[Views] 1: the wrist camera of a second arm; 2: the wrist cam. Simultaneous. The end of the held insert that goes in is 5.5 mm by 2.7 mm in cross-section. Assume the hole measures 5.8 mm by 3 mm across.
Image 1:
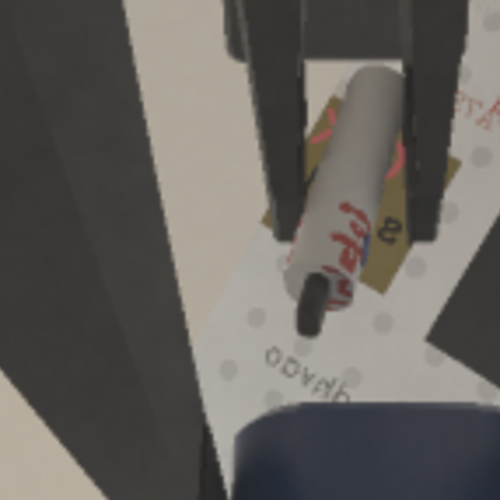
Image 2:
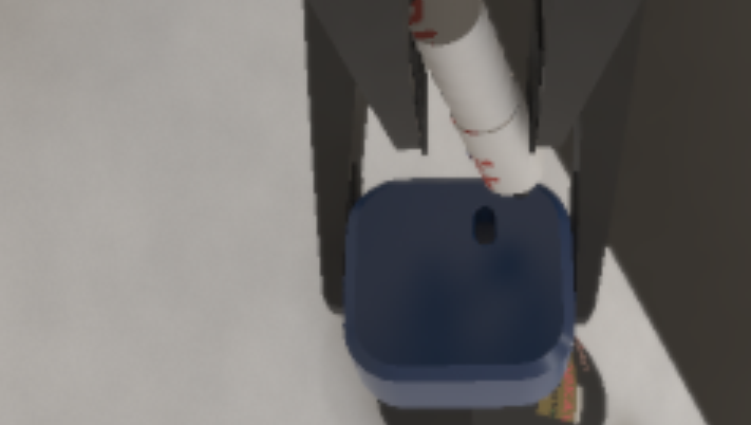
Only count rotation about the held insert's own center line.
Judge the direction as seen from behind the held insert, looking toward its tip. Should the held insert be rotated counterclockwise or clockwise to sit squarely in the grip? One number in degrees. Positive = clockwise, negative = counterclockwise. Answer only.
-1
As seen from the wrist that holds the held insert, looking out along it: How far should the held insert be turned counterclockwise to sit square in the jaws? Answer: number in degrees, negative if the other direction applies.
1
